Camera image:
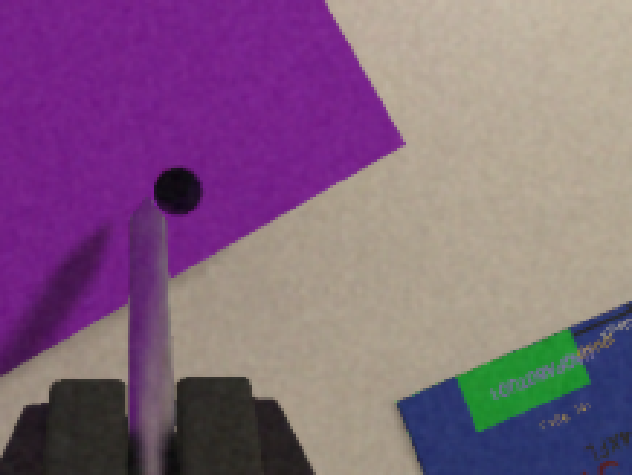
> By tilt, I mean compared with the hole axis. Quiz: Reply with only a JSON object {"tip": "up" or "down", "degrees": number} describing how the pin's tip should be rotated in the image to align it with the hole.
{"tip": "down", "degrees": 23.1}
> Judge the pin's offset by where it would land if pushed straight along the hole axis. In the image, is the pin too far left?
Yes
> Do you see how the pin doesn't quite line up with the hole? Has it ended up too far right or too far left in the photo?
It's ended up too far left.
